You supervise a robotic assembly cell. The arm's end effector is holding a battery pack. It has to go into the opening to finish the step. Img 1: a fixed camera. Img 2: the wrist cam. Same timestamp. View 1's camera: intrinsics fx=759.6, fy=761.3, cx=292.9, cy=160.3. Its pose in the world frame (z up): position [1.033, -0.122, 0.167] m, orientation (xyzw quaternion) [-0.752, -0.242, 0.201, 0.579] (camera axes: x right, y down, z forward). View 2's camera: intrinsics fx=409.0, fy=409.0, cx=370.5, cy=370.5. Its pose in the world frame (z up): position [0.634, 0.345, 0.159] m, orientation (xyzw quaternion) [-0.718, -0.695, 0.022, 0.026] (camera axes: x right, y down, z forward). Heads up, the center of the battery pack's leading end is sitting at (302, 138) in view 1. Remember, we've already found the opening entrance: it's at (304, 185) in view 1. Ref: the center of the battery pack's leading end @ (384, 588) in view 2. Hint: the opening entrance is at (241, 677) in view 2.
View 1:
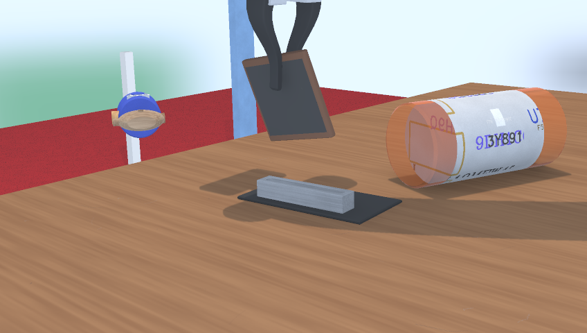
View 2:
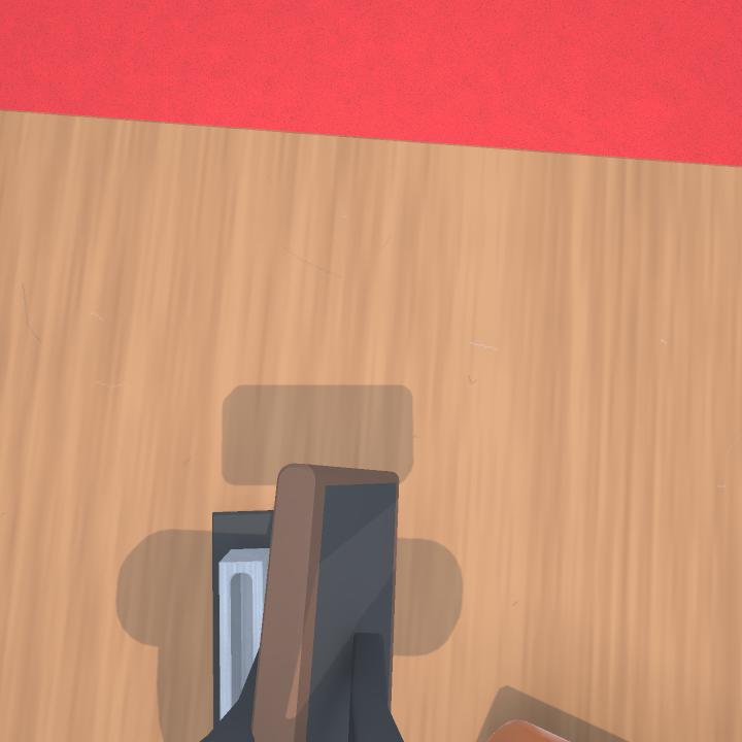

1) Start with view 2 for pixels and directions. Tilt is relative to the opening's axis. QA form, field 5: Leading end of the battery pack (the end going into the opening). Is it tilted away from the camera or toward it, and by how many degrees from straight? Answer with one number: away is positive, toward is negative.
7°
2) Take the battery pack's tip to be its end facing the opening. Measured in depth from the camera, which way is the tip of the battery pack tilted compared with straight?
Away from the camera
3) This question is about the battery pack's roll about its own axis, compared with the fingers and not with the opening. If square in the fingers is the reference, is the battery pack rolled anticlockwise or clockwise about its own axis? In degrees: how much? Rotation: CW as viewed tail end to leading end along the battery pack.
Clockwise, 1 degree
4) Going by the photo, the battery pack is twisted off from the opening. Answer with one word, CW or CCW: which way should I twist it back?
CCW
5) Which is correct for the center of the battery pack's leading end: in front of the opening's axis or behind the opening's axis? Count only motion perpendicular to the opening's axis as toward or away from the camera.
In front
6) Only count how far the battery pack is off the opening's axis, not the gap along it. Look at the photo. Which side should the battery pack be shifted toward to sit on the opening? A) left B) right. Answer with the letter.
A
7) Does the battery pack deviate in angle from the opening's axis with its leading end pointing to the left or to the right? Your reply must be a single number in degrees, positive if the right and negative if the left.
17
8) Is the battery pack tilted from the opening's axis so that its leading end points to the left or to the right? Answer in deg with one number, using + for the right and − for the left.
17
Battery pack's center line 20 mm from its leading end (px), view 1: (293, 114)
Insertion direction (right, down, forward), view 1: [0.02, 0.97, 0.25]
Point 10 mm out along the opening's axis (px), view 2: (231, 699)
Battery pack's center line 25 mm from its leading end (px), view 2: (361, 615)
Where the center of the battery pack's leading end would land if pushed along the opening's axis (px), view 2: (382, 560)
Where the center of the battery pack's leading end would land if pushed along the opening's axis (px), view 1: (302, 163)
